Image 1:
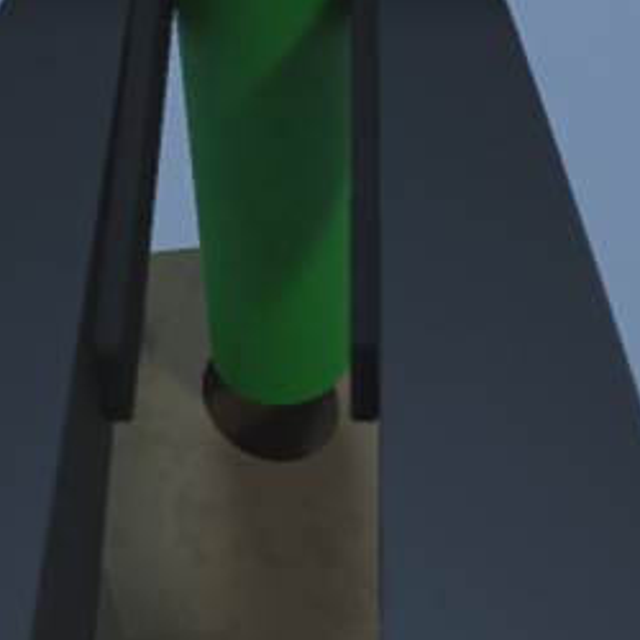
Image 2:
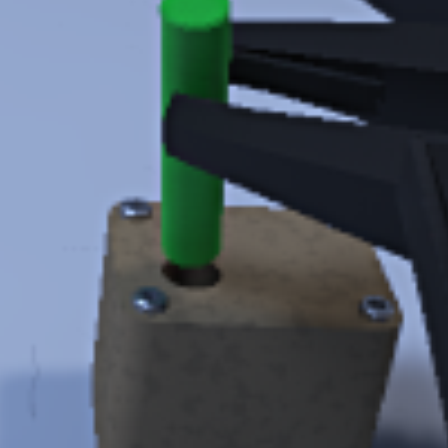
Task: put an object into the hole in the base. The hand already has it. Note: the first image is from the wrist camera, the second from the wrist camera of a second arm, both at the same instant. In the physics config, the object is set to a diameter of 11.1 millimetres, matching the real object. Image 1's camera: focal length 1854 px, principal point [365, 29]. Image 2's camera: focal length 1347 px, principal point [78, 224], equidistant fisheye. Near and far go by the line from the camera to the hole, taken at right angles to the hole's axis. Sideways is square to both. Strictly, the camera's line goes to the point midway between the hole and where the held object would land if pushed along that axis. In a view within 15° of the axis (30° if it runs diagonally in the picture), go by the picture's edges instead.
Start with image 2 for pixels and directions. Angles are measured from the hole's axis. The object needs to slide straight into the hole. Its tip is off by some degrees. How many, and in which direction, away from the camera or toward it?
20.0 degrees, away from the camera.

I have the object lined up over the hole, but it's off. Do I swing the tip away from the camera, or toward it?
Toward the camera.

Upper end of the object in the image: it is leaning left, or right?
left

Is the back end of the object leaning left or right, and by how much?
Left, 4.3°

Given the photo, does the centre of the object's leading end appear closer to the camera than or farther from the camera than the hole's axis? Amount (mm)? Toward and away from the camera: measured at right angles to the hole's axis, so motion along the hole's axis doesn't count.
1.0 mm closer

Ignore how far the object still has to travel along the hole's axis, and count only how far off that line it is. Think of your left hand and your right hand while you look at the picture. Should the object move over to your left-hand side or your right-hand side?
It should move over to the right-hand side.

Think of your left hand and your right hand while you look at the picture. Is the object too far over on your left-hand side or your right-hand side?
It's too far over on the left-hand side.

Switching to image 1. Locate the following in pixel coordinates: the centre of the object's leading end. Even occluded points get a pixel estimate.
[283, 347]

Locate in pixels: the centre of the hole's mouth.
[271, 396]

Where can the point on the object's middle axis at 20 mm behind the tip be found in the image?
[273, 181]

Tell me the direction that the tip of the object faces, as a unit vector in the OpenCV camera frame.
[0.00, 0.69, 0.72]

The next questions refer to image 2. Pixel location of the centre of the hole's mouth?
[191, 272]

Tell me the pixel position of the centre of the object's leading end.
[191, 246]

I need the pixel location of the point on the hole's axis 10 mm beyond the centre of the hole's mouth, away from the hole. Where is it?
[198, 226]

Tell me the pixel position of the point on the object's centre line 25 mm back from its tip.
[193, 152]

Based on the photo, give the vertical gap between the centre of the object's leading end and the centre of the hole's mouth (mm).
6.2

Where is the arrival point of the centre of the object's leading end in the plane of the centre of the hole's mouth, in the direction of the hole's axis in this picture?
[187, 274]

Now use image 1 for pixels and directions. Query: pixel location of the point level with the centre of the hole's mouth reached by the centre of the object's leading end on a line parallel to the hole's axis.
[258, 388]
